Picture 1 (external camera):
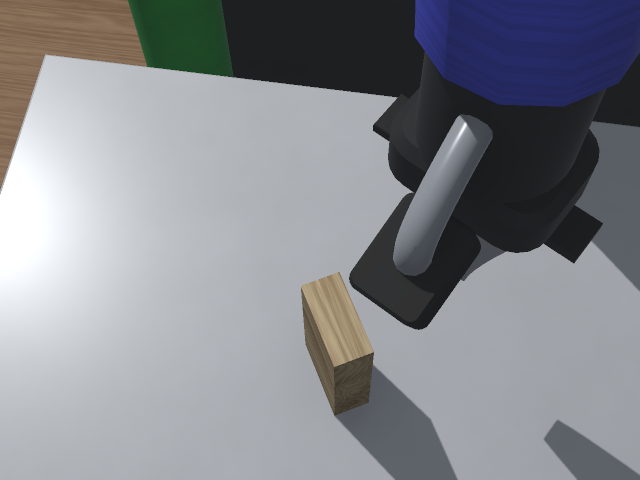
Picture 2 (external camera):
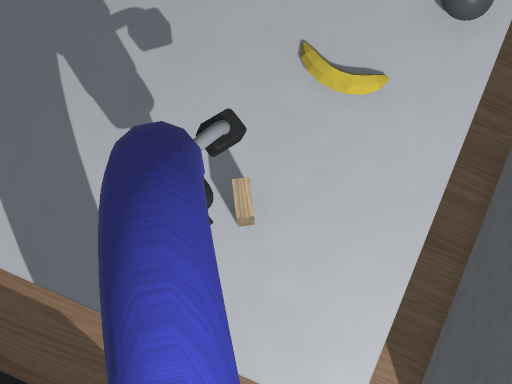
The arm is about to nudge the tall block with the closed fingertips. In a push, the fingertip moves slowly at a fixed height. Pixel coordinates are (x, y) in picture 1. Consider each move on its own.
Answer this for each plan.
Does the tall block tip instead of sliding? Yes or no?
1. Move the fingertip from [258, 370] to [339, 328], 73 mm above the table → Yes
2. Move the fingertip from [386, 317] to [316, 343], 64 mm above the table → Yes
